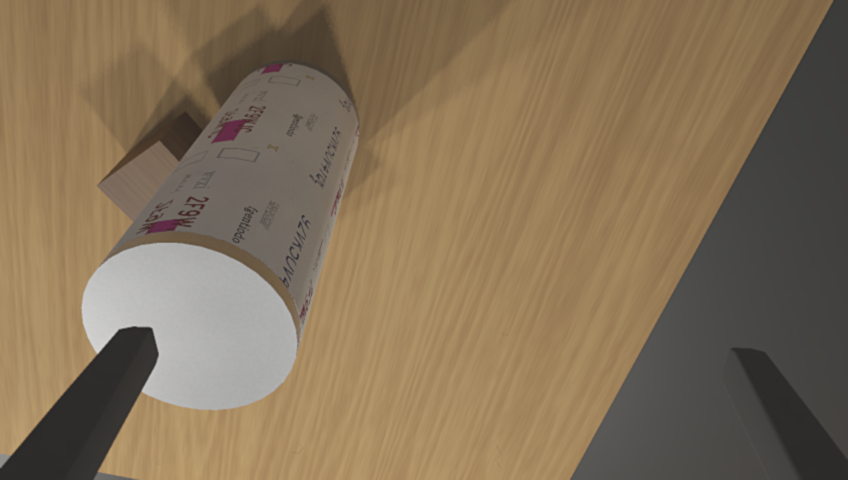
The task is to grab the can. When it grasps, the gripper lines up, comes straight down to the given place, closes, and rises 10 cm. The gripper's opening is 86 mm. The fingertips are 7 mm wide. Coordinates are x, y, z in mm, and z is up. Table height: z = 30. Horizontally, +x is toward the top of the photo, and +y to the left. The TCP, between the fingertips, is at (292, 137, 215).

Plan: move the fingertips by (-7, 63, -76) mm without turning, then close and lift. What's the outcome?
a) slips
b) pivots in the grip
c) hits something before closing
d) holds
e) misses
e

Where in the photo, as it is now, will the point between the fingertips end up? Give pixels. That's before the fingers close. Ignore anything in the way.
(195, 167)

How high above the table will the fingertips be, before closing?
109 mm

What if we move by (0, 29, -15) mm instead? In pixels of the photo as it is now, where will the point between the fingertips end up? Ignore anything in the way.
(271, 290)

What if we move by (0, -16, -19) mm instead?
(534, 280)
